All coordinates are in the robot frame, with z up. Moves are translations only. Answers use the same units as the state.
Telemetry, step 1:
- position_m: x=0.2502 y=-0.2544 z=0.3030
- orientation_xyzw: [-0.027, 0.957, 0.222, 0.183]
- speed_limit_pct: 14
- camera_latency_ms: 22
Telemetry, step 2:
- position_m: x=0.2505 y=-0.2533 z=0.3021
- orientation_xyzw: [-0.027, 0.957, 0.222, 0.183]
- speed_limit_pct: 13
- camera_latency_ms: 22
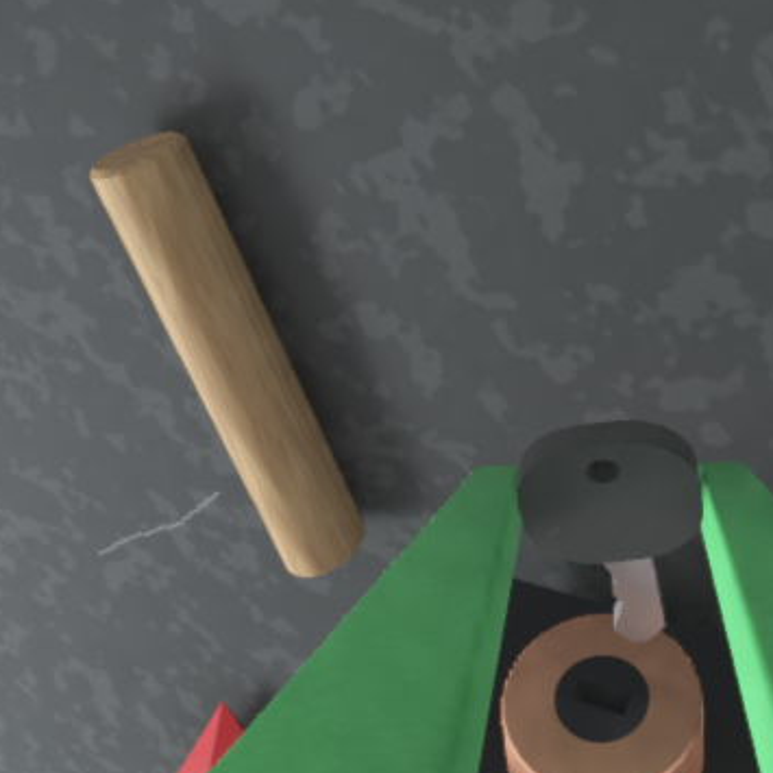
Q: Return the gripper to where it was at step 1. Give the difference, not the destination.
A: x=-0.0003 y=-0.0011 z=0.0009
